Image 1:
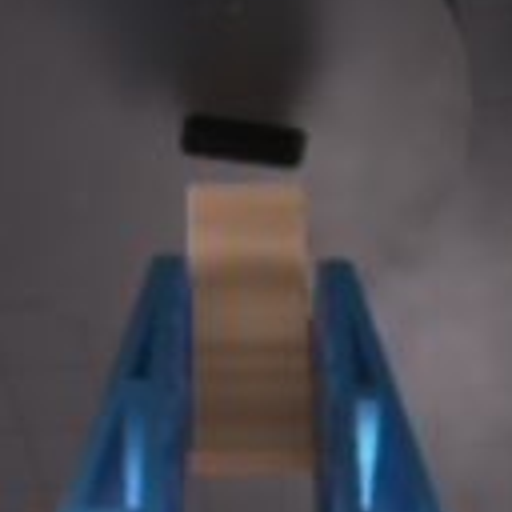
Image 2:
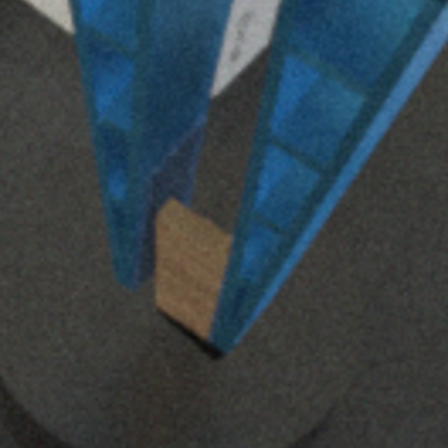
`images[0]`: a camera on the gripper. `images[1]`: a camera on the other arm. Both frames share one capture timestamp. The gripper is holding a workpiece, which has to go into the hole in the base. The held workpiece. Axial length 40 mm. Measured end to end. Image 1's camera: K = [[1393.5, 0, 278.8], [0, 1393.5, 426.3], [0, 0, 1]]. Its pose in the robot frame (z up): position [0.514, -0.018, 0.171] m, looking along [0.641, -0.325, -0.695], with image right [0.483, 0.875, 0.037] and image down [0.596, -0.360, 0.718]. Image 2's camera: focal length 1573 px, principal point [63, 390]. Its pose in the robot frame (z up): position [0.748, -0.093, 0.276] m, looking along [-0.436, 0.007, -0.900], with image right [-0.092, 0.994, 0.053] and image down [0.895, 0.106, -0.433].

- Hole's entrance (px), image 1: [243, 142]
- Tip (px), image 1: [245, 195]
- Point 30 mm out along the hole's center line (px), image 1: [248, 292]
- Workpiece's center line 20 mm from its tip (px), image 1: [248, 319]
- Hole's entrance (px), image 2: [196, 324]
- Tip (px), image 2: [193, 316]
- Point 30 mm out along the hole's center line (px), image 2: [218, 241]
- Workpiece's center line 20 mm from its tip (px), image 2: [196, 277]
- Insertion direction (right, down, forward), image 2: [-0.05, 0.43, 0.90]
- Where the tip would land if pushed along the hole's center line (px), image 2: [188, 336]
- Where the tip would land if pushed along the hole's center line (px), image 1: [244, 160]
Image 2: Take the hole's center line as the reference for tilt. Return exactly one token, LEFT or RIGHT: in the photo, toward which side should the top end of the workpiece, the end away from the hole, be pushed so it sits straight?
RIGHT
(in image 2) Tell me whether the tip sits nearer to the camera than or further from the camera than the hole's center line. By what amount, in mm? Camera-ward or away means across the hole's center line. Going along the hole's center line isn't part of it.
2.8 mm nearer
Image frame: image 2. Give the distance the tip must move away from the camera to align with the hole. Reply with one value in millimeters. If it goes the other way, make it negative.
2.8
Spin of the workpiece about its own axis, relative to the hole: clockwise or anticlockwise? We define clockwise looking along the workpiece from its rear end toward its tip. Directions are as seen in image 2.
Anticlockwise
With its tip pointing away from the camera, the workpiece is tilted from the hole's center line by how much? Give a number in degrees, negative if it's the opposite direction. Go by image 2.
10.2
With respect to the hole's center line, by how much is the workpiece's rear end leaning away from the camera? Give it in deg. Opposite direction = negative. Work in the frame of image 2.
-10.2
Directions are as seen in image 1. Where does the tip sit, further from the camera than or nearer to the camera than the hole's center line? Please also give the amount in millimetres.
2.9 mm further
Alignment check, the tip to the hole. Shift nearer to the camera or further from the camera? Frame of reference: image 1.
Nearer
